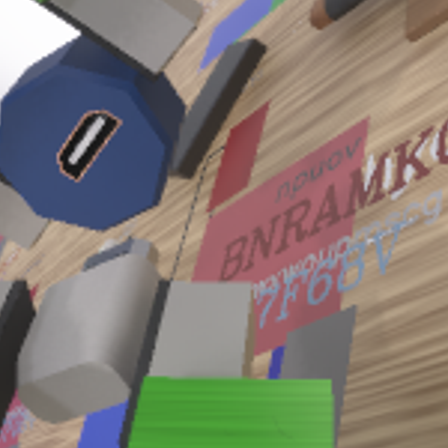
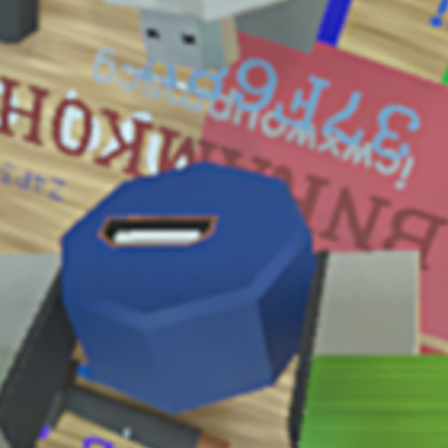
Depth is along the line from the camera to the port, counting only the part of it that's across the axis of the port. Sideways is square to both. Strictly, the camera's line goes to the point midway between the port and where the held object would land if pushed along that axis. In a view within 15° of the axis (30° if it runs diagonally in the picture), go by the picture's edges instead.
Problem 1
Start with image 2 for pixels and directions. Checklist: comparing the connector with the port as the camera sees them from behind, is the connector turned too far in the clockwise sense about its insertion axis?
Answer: Yes
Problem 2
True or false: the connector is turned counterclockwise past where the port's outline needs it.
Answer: False
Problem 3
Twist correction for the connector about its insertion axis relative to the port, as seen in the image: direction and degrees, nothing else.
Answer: counterclockwise 25°
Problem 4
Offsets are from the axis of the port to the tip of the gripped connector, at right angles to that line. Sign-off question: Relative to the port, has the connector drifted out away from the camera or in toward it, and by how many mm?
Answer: Out away from the camera, 11.6 mm
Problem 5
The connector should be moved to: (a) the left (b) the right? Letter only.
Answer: a
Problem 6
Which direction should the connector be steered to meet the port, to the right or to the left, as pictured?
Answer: It should be steered to the left.
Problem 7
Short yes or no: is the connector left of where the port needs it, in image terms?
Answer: No
